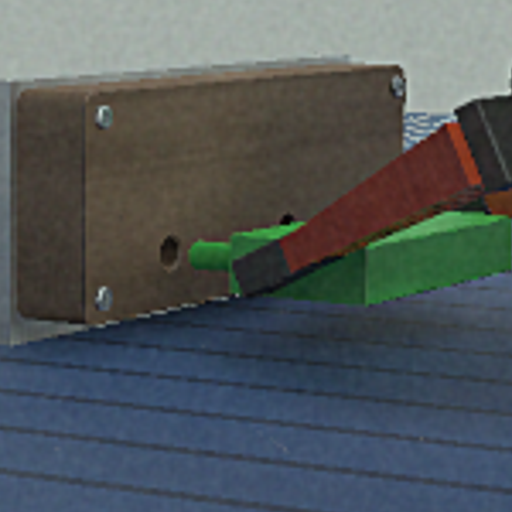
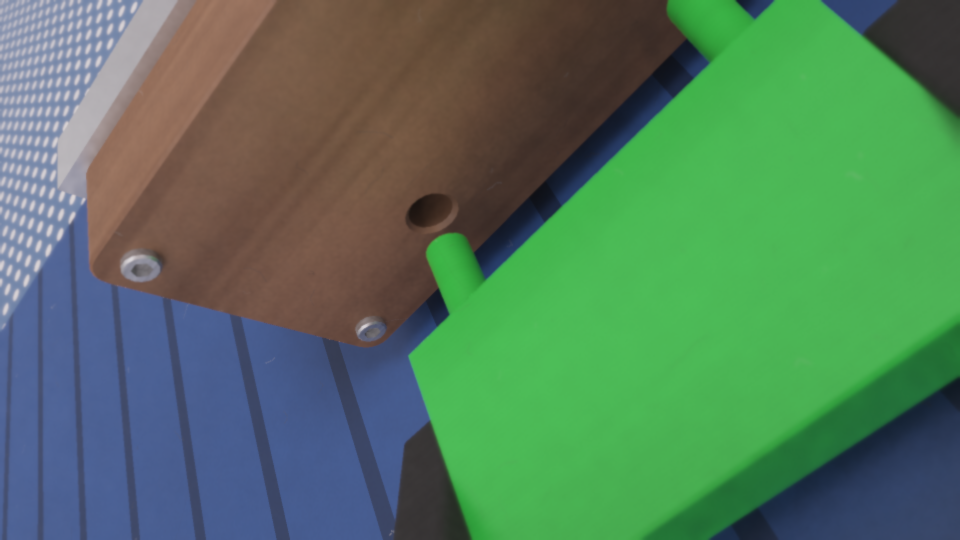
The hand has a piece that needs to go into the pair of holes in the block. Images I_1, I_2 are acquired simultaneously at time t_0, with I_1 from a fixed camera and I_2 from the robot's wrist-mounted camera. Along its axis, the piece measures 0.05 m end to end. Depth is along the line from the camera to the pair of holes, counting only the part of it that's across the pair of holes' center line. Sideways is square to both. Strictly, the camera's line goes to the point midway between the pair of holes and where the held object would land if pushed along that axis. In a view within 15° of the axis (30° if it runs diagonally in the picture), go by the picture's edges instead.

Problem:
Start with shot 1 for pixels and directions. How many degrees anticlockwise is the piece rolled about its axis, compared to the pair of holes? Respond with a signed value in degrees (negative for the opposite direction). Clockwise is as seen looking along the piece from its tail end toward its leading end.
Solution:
0.0
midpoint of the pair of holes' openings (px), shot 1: [231, 241]
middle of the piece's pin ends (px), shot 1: [255, 243]
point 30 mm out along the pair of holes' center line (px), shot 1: [341, 250]
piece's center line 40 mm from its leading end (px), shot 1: [405, 255]
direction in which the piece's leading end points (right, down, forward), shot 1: [-0.87, -0.02, 0.49]
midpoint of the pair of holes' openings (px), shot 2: [536, 101]
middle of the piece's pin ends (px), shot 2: [556, 132]
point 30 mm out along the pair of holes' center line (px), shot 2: [638, 260]
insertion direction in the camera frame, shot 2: [-0.33, -0.72, 0.61]
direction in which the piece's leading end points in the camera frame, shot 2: [-0.33, -0.72, 0.61]
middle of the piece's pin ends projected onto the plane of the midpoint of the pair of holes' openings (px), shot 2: [536, 102]
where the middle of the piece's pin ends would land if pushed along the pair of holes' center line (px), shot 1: [231, 241]
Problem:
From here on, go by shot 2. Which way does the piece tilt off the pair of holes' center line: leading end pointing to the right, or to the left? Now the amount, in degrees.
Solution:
right, 0.2°
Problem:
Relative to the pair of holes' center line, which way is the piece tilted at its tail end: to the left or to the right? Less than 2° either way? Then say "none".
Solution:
none
